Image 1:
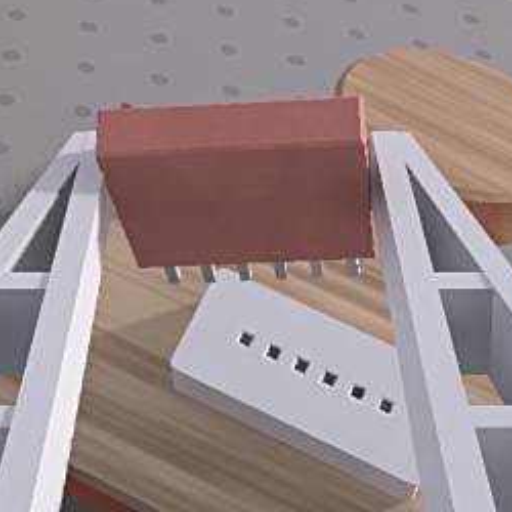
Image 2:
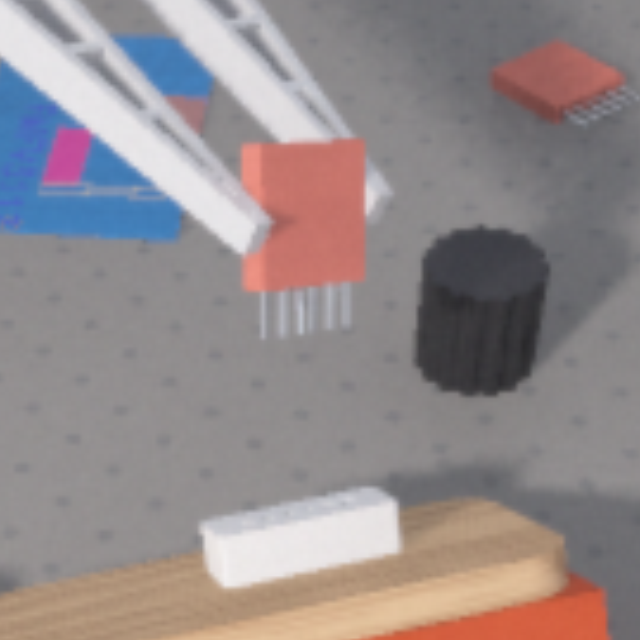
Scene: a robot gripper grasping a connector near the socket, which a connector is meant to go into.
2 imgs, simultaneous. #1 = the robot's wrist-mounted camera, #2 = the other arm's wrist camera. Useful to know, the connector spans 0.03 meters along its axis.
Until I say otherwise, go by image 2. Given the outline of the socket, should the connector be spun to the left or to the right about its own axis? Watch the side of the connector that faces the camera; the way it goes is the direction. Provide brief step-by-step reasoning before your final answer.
Across its tip, its midline runs from (263, 339) to (347, 327)
Matched to the socket, that would run from (250, 336) to (360, 329)
So it's rolled about 26° to the right
=> left
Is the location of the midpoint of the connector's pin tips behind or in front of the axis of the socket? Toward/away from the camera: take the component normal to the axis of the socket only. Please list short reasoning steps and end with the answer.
Image 2: tip at (305, 332), socket at (297, 511)
Image 1: tip at (264, 275), socket at (315, 372)
Let g be the gap along the axis, d the offset away from image 2's camera, and s the offset to the right in image 2
s ≈ 5.2 mm
In image 2 it looks 28.5 mm out along the axis: 0.97 g + 0.24 d = 28.5
In image 1 it looks 8.3 mm out along the axis: 0.29 g - 0.81 d + 0.51 s = 8.3
Solving: g = 28.6 mm, d = 3.3 mm
=> behind
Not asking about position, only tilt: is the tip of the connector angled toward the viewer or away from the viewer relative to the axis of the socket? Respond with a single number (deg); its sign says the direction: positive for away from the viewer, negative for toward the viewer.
-1
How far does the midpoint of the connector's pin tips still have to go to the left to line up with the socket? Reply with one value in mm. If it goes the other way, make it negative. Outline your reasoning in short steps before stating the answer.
Tip at (305, 332), socket at (297, 511)
Gap along the axis ≈ 28.6 mm
Pushed straight in, it lands at (327, 502)
Its miss has a component of 31.5 px to the right
Scale that way ≈ 6.01 px/mm
Offset = 31.5 / 6.01 = 5.2 mm
=> 5.2
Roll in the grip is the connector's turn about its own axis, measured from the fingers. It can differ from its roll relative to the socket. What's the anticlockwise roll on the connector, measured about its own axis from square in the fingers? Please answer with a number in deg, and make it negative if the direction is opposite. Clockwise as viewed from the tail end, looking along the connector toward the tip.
0
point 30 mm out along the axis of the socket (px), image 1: (327, 279)
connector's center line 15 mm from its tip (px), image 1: (247, 206)
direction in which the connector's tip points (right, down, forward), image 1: [0.11, 0.57, 0.82]
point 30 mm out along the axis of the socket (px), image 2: (273, 332)
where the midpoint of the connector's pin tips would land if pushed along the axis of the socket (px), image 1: (260, 364)
